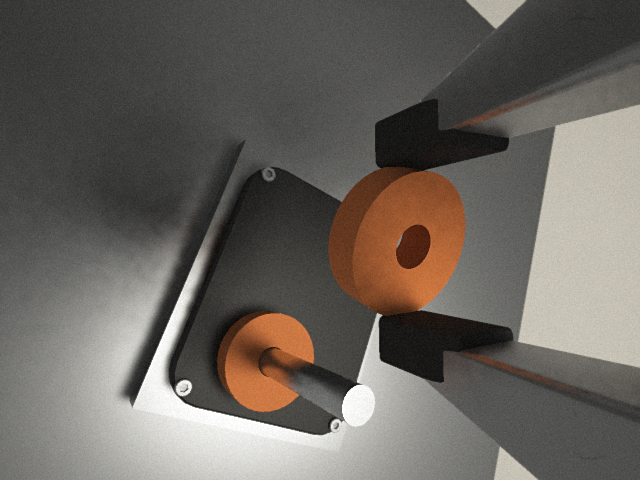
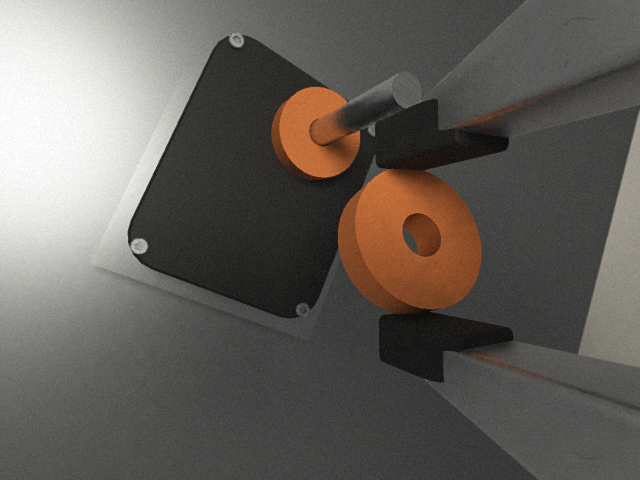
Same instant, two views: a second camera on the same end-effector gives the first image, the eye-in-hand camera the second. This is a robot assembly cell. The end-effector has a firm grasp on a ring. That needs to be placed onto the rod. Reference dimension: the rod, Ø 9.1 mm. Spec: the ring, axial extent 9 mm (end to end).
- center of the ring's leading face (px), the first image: x=386, y=236
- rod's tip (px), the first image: x=358, y=405
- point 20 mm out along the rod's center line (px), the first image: x=422, y=437
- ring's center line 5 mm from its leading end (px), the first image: x=401, y=242
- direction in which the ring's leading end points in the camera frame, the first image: [-0.52, -0.27, 0.81]
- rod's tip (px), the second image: x=407, y=90
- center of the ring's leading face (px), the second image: x=399, y=246
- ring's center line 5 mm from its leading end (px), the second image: x=411, y=239
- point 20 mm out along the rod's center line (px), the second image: x=468, y=60
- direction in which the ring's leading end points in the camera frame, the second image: [-0.37, 0.30, 0.88]
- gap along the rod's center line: 5.2 mm
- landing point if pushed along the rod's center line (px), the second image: x=386, y=245
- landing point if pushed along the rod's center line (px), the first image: x=372, y=237
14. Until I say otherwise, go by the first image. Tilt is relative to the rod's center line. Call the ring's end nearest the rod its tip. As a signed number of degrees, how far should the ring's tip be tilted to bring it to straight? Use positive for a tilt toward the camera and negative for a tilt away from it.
-7°
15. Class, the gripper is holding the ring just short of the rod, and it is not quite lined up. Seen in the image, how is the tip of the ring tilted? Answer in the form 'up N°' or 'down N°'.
up 17°
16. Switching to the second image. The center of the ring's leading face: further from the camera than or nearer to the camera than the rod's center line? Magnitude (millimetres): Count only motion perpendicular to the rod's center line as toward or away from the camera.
nearer, 15.0 mm
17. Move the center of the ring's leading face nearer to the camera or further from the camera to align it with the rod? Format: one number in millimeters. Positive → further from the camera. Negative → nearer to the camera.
15.0
